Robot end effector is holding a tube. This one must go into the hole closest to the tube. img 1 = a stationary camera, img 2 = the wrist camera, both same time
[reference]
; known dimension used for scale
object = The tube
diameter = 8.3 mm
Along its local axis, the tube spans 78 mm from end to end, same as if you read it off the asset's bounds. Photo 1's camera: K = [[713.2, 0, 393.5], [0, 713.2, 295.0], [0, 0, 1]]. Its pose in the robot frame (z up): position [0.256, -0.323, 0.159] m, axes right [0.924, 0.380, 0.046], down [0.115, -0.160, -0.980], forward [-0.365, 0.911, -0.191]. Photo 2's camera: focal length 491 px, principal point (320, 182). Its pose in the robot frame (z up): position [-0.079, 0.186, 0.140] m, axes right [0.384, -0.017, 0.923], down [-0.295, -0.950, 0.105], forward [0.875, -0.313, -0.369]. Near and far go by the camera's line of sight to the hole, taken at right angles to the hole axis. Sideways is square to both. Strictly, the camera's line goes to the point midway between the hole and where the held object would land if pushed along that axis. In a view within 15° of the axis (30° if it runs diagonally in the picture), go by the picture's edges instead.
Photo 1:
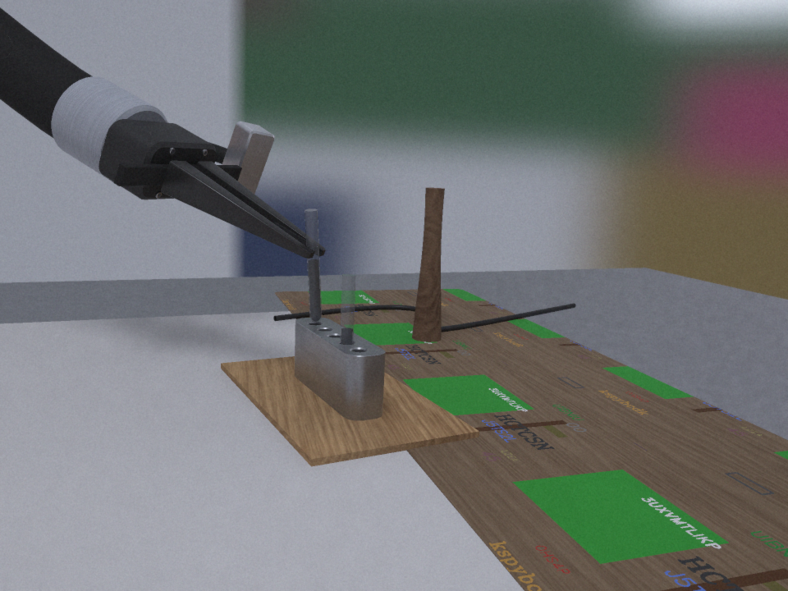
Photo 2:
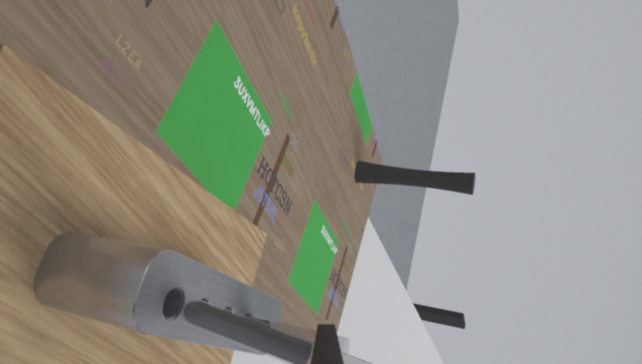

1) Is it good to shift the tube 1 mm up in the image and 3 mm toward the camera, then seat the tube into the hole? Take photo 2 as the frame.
Not yet. Tilt the tube's tail end 6 degrees up in the image and 4 degrees toward the camera, pivoting on its leading end. Then make that move, and push it straight in.
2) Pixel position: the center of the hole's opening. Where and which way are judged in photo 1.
(314, 323)
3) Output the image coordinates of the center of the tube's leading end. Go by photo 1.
(316, 322)
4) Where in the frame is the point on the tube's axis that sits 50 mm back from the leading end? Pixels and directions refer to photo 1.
(312, 251)
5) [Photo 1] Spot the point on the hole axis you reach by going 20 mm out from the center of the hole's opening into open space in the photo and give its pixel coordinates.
(315, 295)
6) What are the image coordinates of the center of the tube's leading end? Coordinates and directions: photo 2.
(183, 308)
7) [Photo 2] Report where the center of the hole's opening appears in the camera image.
(174, 303)
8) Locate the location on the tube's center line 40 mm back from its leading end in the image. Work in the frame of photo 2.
(295, 350)
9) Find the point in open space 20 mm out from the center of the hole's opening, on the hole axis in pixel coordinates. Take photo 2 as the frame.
(228, 316)
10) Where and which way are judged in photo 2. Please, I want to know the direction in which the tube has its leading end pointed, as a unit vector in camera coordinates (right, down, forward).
[-0.91, -0.23, 0.33]
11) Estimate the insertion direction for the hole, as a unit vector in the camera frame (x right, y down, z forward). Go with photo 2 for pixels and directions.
[-0.92, -0.11, 0.37]
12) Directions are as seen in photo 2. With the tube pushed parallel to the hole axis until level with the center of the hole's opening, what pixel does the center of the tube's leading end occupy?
(179, 306)
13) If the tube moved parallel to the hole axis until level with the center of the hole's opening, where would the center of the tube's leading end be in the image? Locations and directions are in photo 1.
(316, 324)
